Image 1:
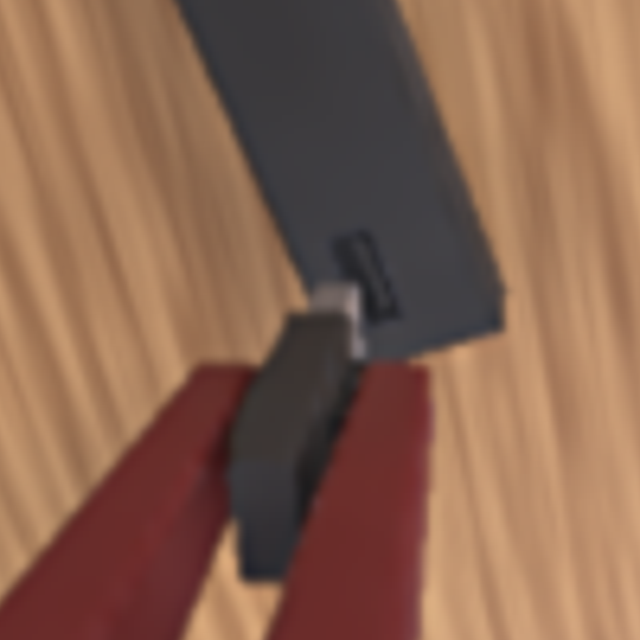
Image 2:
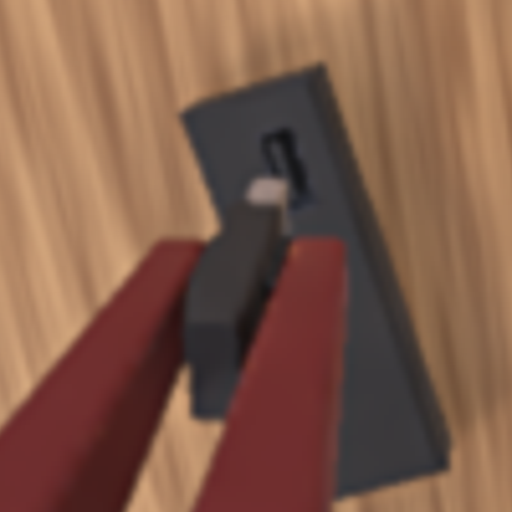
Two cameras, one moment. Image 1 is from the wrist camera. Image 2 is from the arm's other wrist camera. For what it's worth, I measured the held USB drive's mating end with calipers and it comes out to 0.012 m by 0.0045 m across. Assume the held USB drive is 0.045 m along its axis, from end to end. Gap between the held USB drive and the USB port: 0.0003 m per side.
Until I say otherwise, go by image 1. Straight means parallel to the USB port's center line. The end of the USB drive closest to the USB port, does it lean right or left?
It leans right.

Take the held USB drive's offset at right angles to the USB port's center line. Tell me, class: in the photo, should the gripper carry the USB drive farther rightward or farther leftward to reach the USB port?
It should carry it farther rightward.

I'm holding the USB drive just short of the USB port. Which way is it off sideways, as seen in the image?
Left.

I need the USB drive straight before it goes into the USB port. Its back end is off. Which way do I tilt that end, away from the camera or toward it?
Away from the camera.

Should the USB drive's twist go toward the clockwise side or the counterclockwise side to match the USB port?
counterclockwise

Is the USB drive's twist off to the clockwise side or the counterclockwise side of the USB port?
clockwise

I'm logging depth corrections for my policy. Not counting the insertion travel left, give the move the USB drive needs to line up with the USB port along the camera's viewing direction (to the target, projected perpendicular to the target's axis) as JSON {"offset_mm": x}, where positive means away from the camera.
{"offset_mm": 2.5}

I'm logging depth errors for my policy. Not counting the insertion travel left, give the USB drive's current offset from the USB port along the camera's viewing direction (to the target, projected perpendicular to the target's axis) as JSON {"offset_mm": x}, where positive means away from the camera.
{"offset_mm": -2.5}
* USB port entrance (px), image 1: (365, 279)
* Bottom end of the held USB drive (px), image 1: (339, 334)
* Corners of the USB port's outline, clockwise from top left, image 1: (327, 240), (366, 229), (403, 317), (364, 328)
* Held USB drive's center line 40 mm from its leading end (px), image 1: (276, 496)
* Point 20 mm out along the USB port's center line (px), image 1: (349, 359)
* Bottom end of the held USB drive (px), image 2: (272, 220)
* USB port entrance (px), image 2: (287, 170)
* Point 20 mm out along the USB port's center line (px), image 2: (263, 201)
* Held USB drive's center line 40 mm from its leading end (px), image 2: (221, 351)
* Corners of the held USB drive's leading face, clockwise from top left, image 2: (253, 179), (286, 179), (290, 259), (258, 259)
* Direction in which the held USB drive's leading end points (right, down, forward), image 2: [0.01, -0.39, 0.92]
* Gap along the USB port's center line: 19.2 mm
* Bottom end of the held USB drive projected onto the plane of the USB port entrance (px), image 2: (294, 188)
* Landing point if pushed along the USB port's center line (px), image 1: (356, 258)
